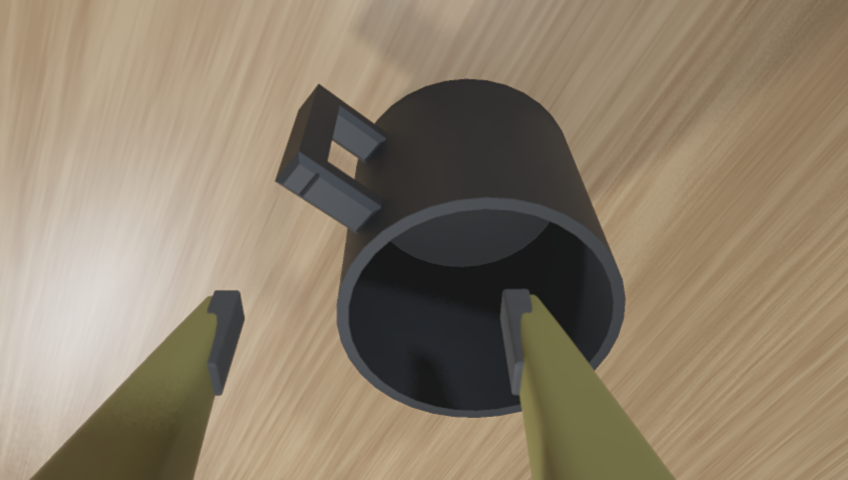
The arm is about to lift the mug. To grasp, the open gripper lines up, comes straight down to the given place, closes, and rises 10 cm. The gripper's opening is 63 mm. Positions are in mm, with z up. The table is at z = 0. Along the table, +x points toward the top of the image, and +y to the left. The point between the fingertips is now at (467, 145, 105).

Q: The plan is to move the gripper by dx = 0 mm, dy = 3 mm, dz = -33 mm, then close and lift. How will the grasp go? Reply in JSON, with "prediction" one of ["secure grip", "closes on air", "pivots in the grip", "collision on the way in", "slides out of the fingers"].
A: {"prediction": "secure grip"}

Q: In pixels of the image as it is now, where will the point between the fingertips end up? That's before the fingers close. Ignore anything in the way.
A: (368, 229)

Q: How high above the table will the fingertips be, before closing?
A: 73 mm

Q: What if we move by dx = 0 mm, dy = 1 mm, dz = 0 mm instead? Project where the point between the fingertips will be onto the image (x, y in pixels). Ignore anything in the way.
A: (368, 304)

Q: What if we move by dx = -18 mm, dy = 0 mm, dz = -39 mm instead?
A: (381, 266)

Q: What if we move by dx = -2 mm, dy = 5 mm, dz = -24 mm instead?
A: (359, 253)

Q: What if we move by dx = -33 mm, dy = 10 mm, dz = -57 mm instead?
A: (354, 271)

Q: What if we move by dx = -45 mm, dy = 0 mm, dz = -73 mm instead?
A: (387, 270)

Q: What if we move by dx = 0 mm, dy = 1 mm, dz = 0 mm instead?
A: (367, 304)

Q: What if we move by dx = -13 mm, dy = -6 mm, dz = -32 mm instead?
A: (400, 267)
